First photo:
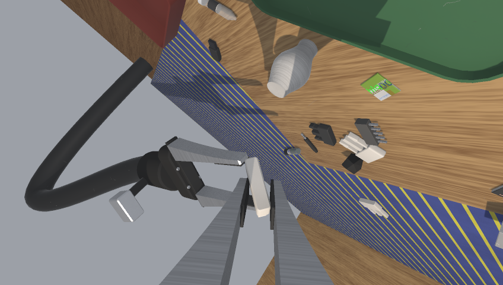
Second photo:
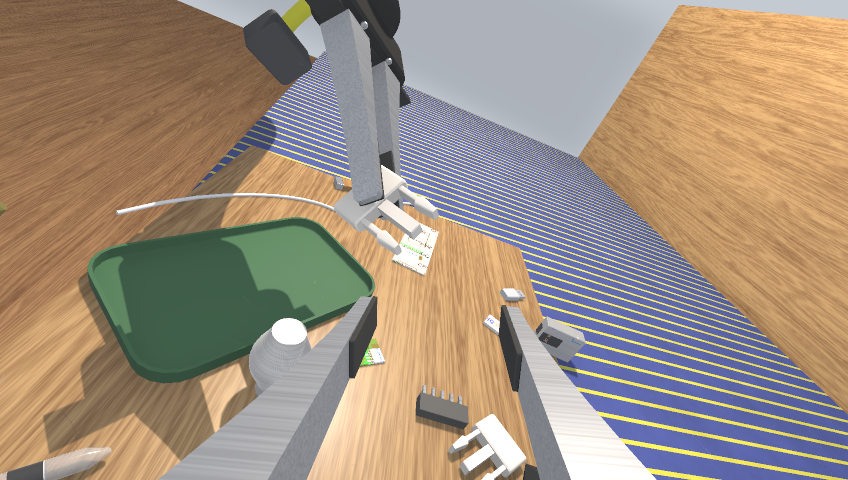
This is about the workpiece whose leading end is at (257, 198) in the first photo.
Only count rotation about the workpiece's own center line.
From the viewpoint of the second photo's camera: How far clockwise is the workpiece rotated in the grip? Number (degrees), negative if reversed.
+18
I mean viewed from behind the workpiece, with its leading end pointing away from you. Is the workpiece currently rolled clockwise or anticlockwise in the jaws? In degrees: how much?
Anticlockwise, 18 degrees
